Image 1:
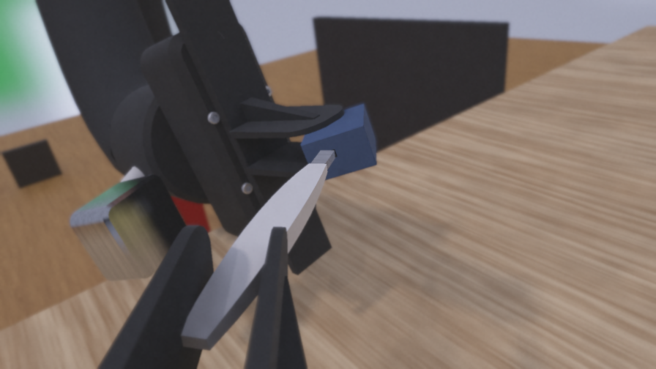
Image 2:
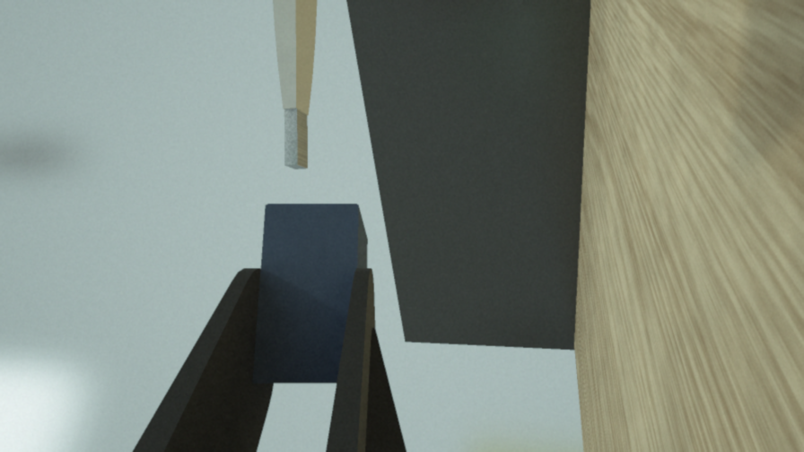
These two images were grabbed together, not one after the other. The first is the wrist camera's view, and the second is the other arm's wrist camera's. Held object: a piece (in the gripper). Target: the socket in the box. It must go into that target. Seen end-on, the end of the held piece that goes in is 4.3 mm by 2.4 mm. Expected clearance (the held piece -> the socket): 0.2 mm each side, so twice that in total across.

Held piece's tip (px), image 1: [328, 153]
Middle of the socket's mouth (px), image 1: [329, 155]
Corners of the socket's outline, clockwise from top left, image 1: [321, 153], [334, 149], [337, 156], [324, 160]
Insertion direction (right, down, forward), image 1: [0.08, -0.42, 0.90]
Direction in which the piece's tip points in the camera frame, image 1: [0.28, -0.46, 0.85]
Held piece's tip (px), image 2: [296, 167]
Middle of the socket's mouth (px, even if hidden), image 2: [313, 217]
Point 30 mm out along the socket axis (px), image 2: [320, 56]
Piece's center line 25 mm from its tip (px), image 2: [295, 25]
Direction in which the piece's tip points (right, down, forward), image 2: [0.02, 1.00, -0.06]
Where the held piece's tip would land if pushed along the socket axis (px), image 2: [293, 220]
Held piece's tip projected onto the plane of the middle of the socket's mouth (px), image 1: [330, 143]

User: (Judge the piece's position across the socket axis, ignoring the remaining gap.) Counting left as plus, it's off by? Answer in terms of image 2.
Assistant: 3.2 mm

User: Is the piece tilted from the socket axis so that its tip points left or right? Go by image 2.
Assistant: Right

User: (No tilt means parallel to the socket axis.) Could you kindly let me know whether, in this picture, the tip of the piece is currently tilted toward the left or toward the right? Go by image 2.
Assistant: The tip is tilted toward the right.

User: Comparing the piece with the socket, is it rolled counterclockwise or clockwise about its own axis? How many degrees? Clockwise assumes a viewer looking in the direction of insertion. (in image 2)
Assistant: Clockwise, 14°

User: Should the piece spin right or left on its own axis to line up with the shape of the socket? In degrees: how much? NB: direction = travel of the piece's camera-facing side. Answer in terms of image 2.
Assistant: Right, 14°

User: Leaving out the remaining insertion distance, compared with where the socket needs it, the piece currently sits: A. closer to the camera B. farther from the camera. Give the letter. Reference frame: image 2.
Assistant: B

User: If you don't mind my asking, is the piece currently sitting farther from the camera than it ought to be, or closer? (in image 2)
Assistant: farther

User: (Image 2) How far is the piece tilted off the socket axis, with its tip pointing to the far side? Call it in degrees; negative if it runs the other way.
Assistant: 12

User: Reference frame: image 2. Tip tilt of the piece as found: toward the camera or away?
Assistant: As found, the tip is tilted 12° away from the camera.

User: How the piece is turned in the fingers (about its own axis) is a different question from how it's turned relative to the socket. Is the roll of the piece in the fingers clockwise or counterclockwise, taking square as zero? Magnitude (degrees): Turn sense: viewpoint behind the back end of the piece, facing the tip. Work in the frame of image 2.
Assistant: Counterclockwise, 9°

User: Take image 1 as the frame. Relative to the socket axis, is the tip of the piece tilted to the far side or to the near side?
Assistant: Near side

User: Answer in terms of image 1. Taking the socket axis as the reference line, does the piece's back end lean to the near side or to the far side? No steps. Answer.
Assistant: Far side
